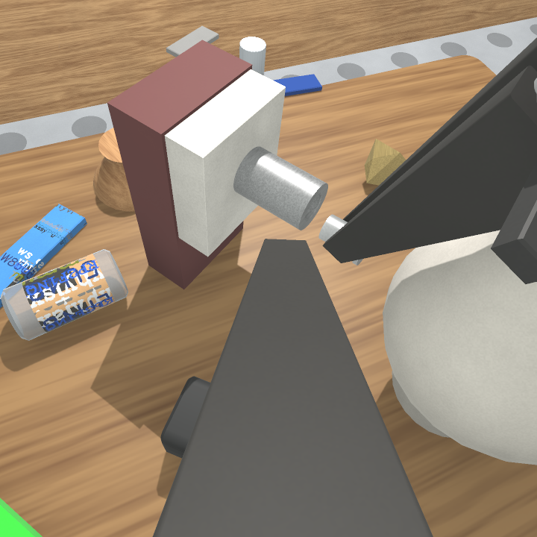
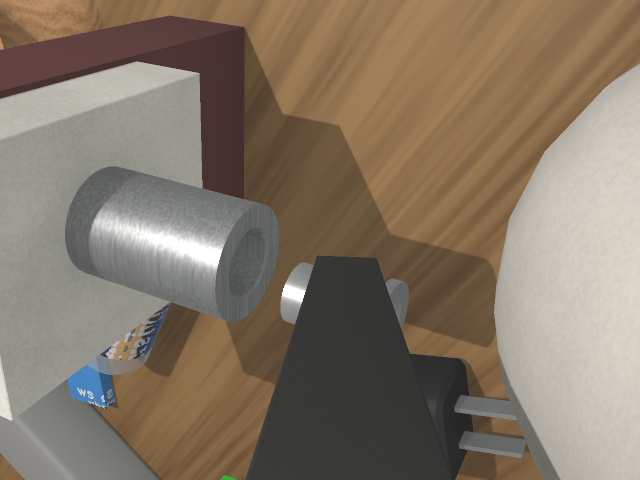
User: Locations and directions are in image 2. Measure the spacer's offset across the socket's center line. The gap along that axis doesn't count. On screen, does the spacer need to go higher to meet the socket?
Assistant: Yes
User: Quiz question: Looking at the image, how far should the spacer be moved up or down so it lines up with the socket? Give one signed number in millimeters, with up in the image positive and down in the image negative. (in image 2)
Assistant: +2.4 mm
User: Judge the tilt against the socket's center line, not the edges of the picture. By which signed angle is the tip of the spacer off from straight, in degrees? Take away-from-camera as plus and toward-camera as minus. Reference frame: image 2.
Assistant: +2°
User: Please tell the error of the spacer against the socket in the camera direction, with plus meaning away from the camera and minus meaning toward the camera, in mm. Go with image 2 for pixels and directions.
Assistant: +3.7 mm
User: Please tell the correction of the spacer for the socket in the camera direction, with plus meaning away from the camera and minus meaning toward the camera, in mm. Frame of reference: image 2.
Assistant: -3.7 mm
